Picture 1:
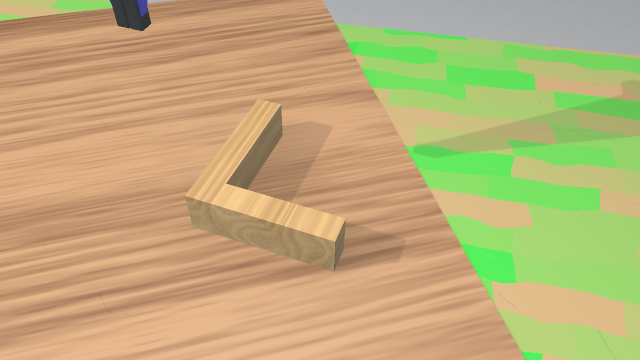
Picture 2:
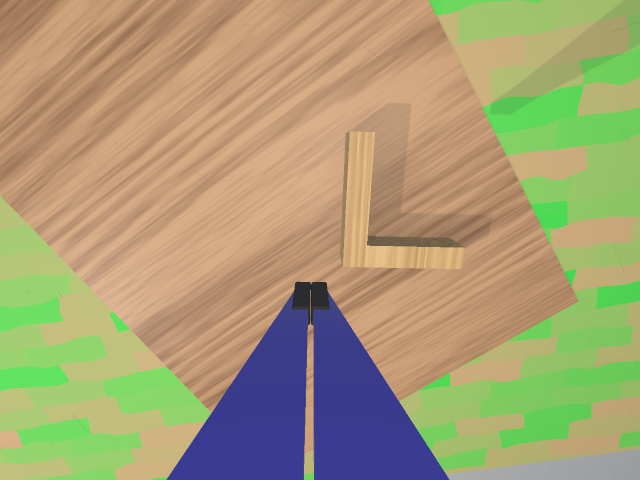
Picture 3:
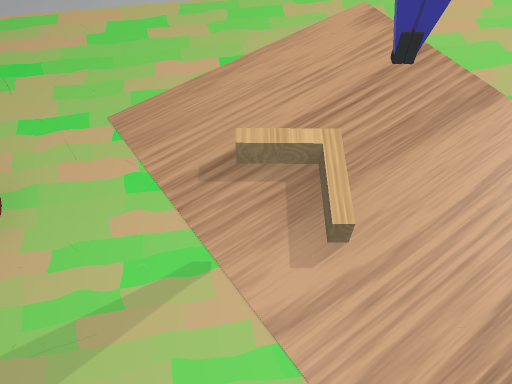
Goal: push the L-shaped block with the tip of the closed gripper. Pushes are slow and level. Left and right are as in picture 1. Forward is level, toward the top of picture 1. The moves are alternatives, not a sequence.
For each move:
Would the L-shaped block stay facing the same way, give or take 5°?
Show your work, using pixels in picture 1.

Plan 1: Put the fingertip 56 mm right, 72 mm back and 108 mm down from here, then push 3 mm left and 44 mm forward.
Center of mass: (255, 188)
Path: (254, 275) to (256, 213)
Looking along the push, its line passes 1 mm right of the center of mass.
That leaves almost no lever to turn it.
Answer: Yes

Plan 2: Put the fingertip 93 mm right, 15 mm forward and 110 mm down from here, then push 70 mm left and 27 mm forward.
Center of mass: (255, 188)
Path: (322, 166) to (219, 138)
Looking along the push, its line passes 38 mm right of the center of mass.
Pushing on the right turns it counterclockwise.
Answer: No
